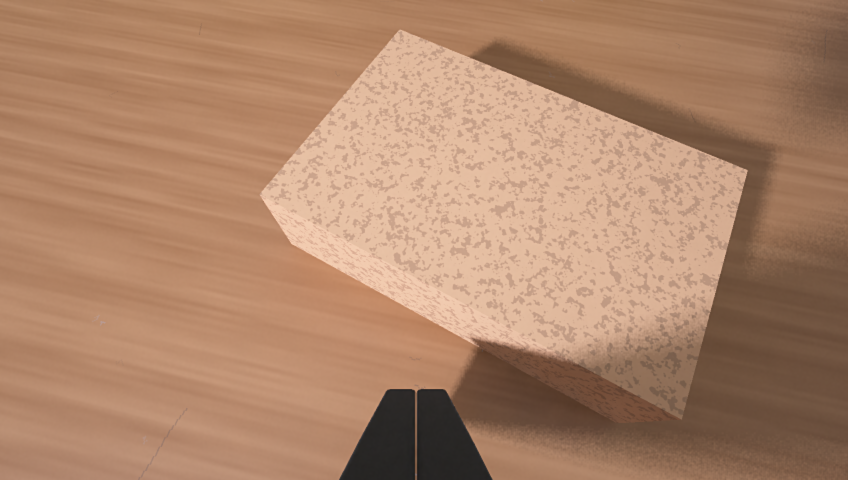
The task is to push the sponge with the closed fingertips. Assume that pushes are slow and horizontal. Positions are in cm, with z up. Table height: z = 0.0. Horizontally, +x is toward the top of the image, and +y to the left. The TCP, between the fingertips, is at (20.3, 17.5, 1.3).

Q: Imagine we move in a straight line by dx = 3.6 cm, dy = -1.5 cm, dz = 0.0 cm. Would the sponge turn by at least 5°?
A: No.
